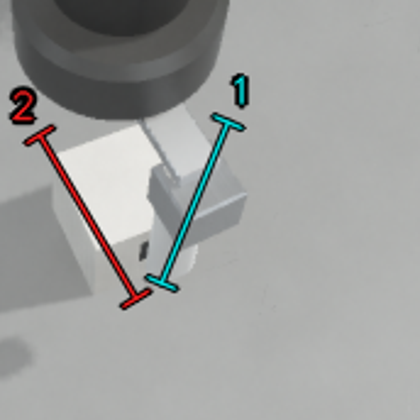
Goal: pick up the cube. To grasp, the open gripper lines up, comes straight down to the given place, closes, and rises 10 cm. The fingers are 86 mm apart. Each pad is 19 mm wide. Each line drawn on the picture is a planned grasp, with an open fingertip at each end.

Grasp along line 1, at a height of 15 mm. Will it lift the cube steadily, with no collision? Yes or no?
No
